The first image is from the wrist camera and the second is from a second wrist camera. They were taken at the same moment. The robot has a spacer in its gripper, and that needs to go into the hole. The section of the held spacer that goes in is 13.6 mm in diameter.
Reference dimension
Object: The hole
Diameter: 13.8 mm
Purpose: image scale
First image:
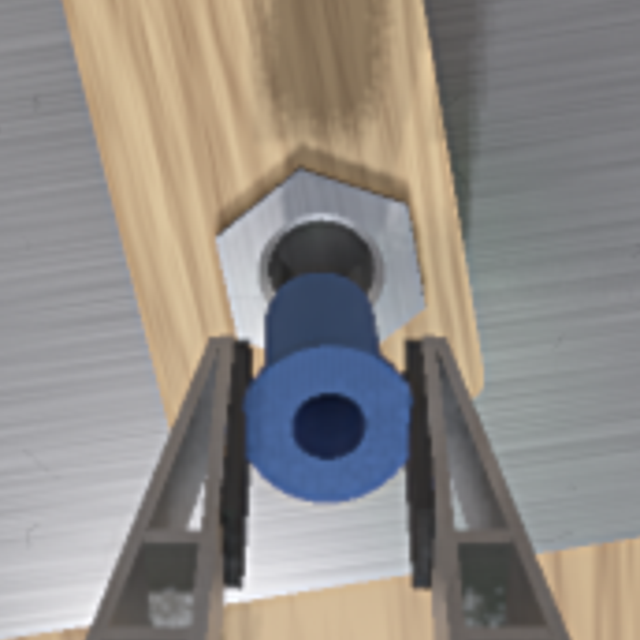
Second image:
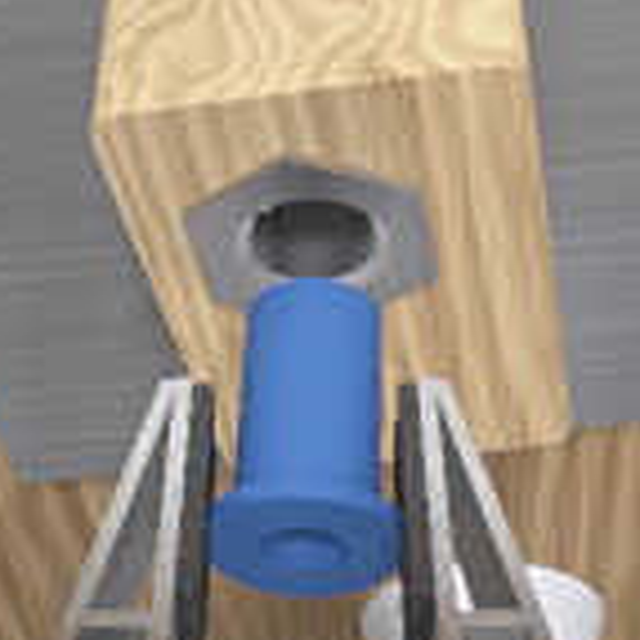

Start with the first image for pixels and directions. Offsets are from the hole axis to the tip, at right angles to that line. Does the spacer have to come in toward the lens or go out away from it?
in
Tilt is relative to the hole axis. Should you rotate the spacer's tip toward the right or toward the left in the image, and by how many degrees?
Toward the right, 2°
